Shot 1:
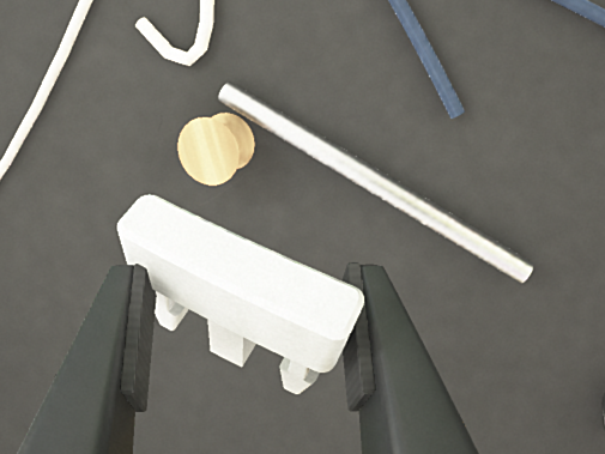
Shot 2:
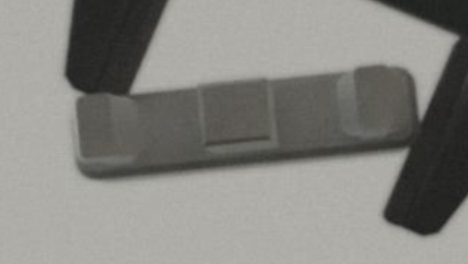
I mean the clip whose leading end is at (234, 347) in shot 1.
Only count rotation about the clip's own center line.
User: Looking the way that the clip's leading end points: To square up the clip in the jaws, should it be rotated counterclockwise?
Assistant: Yes
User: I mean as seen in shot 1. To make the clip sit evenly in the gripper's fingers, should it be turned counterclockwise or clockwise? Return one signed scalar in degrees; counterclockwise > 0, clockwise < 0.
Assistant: 29
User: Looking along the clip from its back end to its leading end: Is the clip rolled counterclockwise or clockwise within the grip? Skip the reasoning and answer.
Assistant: Clockwise
